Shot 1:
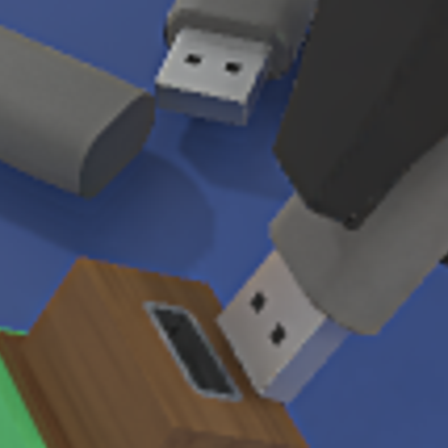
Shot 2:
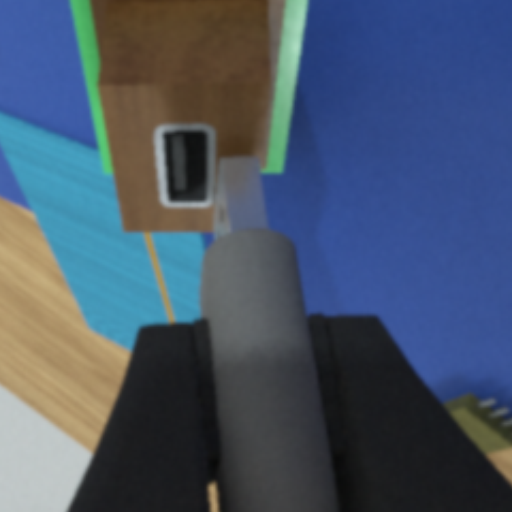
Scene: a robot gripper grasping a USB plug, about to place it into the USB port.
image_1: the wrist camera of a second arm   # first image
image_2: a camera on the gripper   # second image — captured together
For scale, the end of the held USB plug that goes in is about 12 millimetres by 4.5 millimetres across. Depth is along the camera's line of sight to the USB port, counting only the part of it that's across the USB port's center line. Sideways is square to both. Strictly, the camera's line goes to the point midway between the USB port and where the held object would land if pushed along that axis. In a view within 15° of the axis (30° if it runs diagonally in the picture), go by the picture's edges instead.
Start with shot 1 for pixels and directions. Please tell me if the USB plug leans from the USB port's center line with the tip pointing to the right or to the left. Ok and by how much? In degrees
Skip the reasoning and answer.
Left, 4°

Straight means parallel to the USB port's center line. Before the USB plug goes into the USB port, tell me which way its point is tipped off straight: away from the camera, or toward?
Toward

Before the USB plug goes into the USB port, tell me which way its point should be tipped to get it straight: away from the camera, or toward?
Away

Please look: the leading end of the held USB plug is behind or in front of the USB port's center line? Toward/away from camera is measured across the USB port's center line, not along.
Behind

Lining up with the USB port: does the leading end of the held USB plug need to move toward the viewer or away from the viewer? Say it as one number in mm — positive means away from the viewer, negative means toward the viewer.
-2.8

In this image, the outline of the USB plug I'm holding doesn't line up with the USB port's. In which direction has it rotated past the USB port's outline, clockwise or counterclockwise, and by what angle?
Clockwise, 3°.

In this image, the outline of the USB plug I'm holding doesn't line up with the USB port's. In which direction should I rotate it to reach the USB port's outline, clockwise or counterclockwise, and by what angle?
Counterclockwise, 3°.
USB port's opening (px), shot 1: (192, 350)
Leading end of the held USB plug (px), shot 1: (250, 362)
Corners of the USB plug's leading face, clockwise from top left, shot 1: (214, 319), (244, 330), (288, 406), (257, 396)
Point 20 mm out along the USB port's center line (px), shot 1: (294, 207)
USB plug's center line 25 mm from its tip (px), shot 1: (398, 187)
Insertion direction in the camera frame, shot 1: [-0.48, 0.75, 0.46]
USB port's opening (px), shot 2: (186, 168)
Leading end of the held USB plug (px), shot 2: (234, 190)
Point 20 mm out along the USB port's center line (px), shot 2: (180, 311)
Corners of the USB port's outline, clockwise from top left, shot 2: (162, 130), (207, 129), (207, 202), (167, 202)
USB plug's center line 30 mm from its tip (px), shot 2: (262, 417)
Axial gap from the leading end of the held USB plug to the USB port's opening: 1.5 mm
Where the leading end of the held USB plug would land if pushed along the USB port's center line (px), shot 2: (234, 180)
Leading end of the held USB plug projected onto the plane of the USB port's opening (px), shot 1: (243, 372)

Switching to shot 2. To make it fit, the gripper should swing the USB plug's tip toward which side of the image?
Right

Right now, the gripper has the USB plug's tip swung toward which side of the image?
Left
